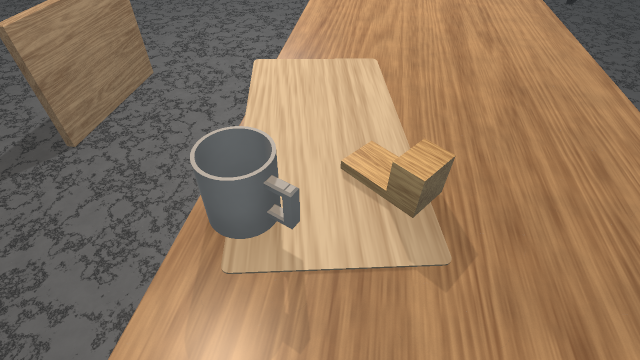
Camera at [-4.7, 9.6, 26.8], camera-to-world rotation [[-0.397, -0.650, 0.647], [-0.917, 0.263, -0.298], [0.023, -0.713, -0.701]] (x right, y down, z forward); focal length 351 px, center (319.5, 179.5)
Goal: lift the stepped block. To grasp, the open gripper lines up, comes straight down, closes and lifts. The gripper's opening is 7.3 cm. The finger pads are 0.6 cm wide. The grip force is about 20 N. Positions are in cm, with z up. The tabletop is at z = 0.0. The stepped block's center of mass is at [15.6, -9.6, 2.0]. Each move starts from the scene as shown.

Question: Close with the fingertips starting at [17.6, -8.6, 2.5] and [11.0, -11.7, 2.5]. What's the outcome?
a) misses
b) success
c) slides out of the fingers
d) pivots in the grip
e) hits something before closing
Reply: b

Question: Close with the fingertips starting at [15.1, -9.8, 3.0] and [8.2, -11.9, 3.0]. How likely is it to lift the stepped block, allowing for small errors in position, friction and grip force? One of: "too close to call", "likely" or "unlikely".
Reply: unlikely

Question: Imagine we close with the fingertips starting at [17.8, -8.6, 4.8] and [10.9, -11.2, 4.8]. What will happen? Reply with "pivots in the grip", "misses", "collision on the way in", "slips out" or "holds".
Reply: holds

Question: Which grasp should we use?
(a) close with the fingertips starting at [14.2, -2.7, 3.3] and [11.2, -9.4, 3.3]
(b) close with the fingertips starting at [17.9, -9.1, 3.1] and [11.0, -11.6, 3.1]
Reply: (b)

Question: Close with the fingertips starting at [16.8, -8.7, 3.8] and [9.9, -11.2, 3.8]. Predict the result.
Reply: It's held firmly, and lifts cleanly.

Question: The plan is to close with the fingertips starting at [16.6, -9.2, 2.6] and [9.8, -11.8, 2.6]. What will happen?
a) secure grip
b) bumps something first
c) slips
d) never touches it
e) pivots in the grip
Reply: a

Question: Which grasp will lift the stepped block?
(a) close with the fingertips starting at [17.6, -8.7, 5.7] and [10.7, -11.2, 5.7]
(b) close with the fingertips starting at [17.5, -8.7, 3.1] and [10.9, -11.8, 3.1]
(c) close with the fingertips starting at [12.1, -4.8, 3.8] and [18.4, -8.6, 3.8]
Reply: (b)
